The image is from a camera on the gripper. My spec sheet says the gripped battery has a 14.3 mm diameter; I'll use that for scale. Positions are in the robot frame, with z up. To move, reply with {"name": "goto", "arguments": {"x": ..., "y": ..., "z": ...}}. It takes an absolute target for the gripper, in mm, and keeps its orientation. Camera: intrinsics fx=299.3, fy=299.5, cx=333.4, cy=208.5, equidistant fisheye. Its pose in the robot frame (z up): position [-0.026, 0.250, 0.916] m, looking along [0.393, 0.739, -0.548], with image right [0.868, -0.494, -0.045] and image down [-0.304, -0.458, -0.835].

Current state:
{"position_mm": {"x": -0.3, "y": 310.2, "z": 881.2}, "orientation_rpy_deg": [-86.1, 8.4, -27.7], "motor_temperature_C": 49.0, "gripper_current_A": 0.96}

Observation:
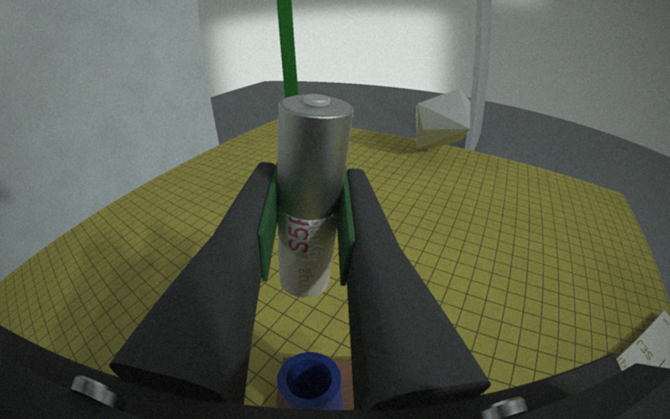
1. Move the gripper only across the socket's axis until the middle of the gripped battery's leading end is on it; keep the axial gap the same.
{"name": "goto", "arguments": {"x": -9.3, "y": 297.5, "z": 881.2}}
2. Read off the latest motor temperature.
49.0 C
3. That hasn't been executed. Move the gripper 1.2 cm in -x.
{"name": "goto", "arguments": {"x": -12.3, "y": 310.2, "z": 881.2}}
